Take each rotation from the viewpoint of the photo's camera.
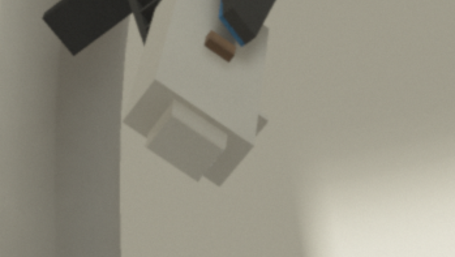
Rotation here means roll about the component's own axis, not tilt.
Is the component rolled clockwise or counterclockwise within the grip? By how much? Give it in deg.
counterclockwise, 17°
